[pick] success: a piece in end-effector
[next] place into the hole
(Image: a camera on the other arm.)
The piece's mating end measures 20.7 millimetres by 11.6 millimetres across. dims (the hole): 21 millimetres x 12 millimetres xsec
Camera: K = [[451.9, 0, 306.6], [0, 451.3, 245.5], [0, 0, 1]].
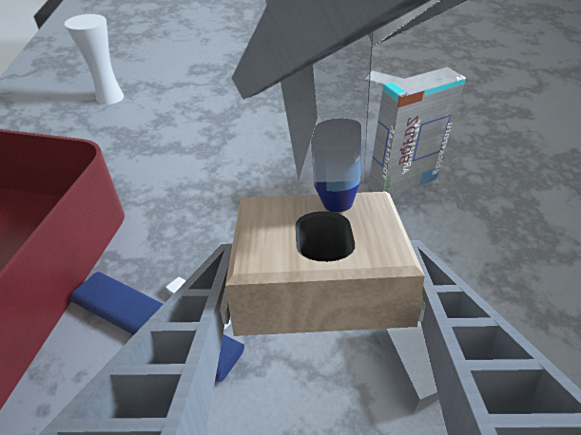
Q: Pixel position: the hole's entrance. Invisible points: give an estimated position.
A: (324, 234)
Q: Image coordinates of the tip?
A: (338, 199)
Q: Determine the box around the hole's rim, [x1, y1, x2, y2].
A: [298, 212, 351, 259]
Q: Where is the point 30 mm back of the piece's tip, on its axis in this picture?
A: (335, 84)
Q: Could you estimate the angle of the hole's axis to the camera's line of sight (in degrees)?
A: 58°
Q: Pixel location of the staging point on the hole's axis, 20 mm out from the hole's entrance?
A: (323, 155)
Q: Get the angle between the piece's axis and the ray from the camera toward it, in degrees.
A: 60°
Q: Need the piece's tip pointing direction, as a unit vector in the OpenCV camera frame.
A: [0.07, 0.81, 0.58]
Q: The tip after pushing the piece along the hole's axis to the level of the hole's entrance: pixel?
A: (338, 203)
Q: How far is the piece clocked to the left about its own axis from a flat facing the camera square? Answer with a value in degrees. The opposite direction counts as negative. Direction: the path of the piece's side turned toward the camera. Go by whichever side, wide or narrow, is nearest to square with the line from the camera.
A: 5
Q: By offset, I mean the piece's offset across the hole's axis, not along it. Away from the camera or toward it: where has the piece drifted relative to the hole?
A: Away from it
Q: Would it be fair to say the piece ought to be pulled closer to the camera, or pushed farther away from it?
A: pulled
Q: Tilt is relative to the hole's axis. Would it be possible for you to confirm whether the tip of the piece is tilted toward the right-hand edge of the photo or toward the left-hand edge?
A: It is tilted toward the right-hand edge.
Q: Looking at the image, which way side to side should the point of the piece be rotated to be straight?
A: Left
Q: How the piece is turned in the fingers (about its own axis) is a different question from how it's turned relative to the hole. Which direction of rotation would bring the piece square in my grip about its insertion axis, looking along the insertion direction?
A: Clockwise
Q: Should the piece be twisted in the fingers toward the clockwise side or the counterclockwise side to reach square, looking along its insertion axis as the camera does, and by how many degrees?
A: the clockwise side, 32 degrees
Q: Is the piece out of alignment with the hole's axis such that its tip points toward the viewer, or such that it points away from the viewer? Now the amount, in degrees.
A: Away, 2°
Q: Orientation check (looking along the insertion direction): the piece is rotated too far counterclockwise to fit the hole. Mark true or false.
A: False
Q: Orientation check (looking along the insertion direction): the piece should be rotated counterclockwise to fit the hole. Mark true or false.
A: True
